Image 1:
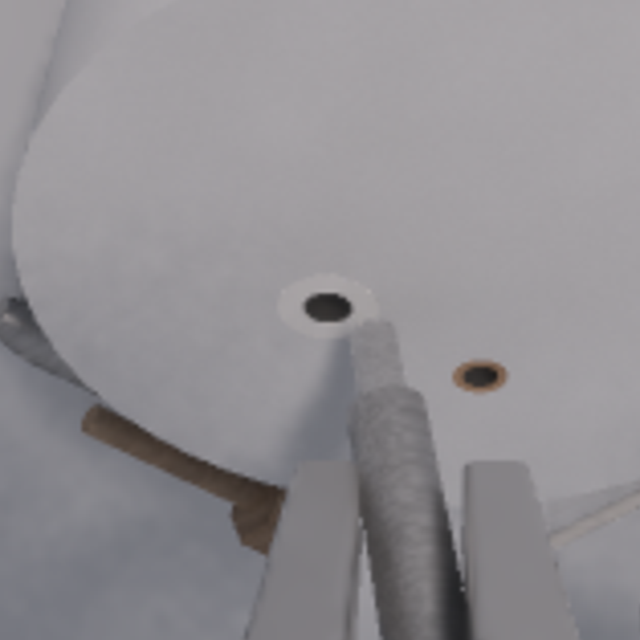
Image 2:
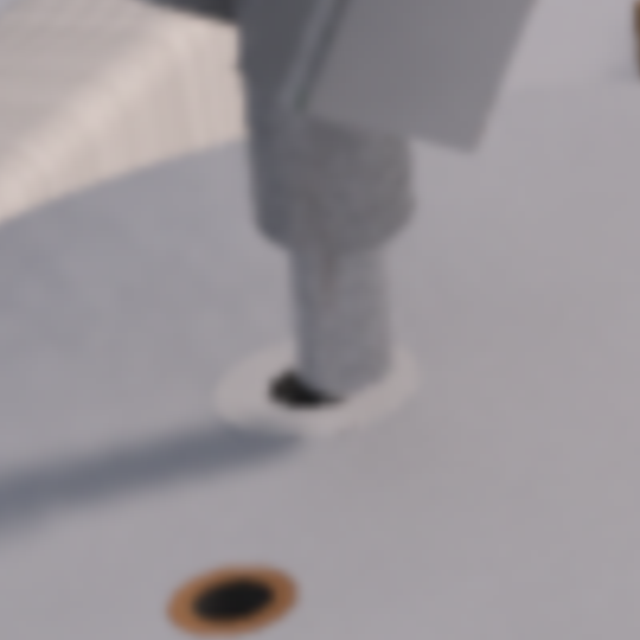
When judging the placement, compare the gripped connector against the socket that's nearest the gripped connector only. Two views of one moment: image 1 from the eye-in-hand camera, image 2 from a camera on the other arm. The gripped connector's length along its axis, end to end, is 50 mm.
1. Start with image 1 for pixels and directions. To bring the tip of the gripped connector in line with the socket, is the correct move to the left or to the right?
Left
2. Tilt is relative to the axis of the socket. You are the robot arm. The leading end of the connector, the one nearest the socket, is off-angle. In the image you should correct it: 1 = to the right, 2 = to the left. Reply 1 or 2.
1
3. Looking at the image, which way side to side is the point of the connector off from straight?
Left
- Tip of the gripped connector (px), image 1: (371, 329)
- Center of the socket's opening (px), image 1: (328, 307)
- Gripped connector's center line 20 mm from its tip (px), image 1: (398, 482)
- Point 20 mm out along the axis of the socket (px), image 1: (320, 458)
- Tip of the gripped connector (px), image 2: (345, 375)
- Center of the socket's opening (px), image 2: (316, 385)
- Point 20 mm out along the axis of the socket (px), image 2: (269, 62)
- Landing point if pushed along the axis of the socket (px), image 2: (352, 421)
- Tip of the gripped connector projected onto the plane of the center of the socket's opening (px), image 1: (372, 309)
